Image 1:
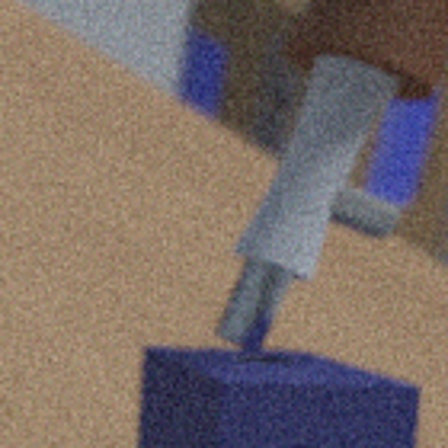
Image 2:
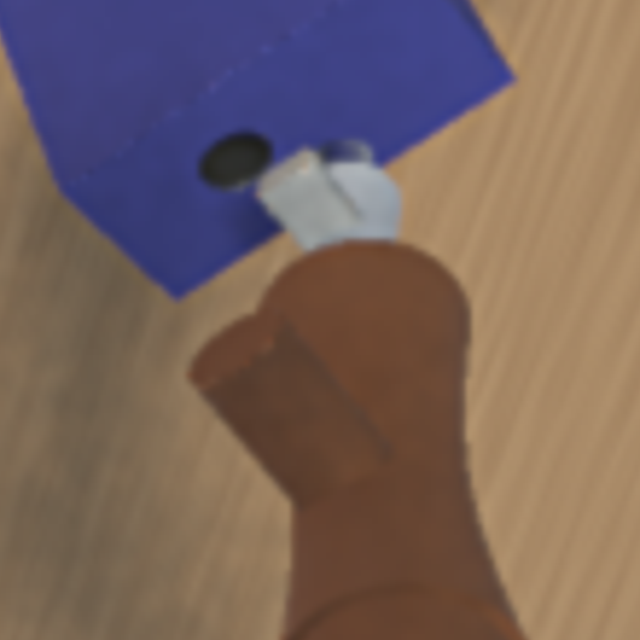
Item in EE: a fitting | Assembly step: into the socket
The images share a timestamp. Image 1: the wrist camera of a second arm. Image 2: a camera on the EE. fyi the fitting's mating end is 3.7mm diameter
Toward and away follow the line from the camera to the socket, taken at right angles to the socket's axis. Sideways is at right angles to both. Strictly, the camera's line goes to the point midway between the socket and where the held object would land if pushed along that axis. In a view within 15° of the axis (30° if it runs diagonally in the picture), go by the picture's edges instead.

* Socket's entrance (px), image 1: (264, 359)
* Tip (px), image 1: (235, 343)
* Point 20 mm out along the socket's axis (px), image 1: (282, 95)
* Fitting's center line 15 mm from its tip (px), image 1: (320, 154)
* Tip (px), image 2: (341, 165)
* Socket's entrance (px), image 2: (236, 161)
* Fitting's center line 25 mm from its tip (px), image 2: (364, 361)
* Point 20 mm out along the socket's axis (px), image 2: (337, 382)
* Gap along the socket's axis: 1.6 mm
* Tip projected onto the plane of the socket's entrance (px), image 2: (333, 149)
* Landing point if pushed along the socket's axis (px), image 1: (234, 365)

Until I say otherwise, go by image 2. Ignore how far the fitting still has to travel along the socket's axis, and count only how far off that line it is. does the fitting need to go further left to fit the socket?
yes

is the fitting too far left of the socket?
no

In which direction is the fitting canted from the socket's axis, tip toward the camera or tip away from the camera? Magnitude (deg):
20° away

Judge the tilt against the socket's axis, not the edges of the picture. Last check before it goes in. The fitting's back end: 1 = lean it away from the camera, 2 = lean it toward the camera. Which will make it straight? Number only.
1
